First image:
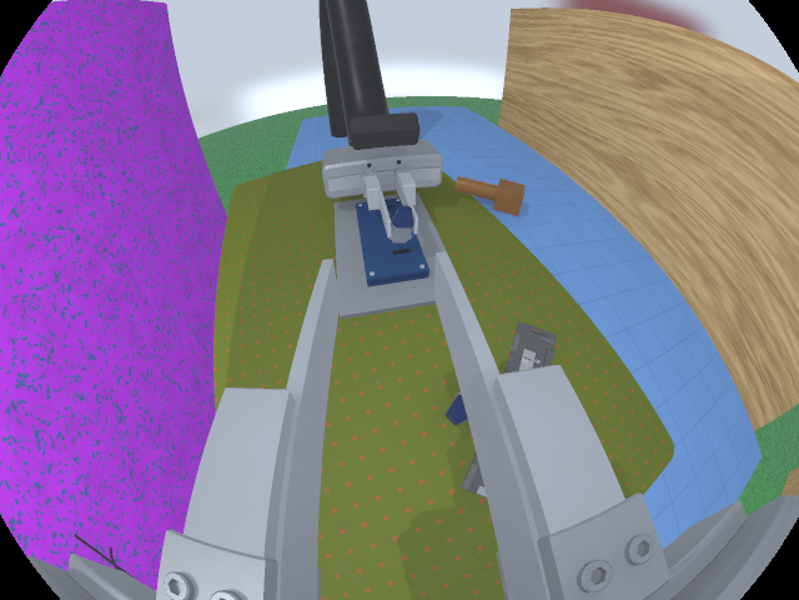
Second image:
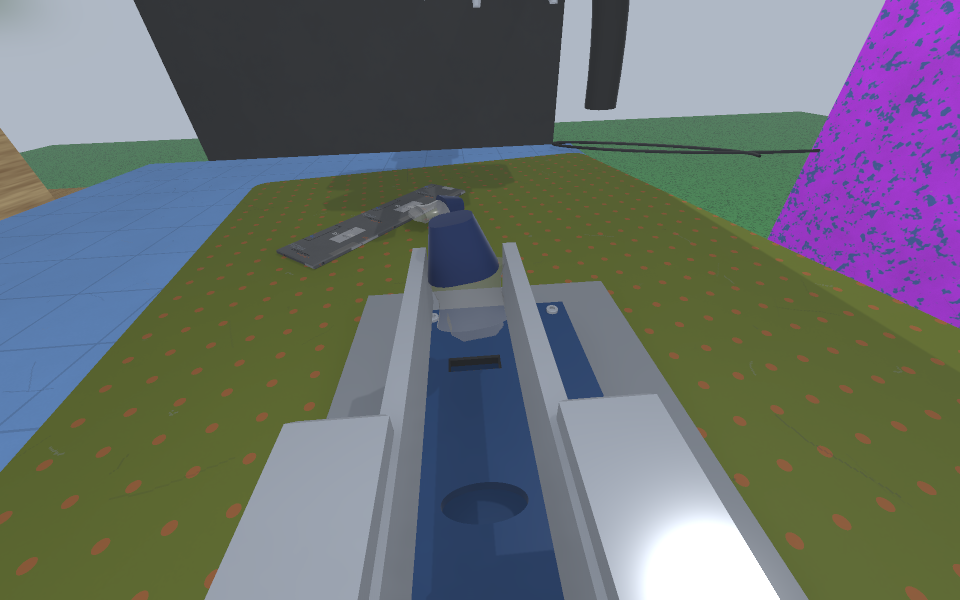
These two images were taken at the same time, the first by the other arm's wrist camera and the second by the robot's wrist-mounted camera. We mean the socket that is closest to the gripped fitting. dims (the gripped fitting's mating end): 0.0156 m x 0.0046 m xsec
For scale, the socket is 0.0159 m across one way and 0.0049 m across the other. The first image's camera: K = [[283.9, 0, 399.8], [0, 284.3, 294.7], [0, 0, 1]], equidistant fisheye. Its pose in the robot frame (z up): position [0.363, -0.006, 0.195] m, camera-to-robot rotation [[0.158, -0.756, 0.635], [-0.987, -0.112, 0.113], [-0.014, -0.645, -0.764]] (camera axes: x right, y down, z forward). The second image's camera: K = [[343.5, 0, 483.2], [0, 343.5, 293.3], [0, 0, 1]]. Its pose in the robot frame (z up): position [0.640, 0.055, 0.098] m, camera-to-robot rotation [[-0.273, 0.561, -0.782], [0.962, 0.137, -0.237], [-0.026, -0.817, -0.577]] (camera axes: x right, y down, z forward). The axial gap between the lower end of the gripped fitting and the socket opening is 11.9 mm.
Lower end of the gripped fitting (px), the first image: (398, 242)
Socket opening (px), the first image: (401, 251)
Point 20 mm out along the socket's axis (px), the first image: (401, 235)
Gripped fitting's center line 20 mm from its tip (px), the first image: (402, 225)
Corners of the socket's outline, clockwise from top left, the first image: (392, 251), (408, 248), (409, 252), (393, 254)
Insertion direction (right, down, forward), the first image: [0.01, 0.64, 0.76]
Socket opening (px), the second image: (474, 363)
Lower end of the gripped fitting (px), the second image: (479, 335)
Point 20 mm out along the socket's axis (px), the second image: (471, 315)
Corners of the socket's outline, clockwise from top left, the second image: (450, 359), (498, 355), (499, 366), (450, 370)
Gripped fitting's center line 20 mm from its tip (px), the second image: (465, 280)
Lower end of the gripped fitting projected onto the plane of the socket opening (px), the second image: (480, 362)
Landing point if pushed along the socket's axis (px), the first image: (399, 251)
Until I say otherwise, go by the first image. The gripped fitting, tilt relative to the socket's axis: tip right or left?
Left
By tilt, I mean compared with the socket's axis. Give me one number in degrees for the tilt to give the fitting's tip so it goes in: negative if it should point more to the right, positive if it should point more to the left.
-9°
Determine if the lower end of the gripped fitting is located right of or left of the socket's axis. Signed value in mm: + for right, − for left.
-2.0
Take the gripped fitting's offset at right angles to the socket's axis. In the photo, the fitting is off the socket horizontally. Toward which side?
The left side
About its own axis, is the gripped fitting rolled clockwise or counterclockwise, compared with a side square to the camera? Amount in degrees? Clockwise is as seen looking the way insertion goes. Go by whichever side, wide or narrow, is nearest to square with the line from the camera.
Hard to tell from this view: probably between 1° clockwise and 27° counterclockwise. A closer look or another angle would help.
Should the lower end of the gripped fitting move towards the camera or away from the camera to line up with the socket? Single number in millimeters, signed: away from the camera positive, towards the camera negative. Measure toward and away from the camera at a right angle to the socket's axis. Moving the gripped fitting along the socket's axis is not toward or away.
+0.3
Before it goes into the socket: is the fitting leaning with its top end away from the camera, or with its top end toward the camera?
toward
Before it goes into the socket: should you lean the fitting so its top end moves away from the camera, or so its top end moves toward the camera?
away
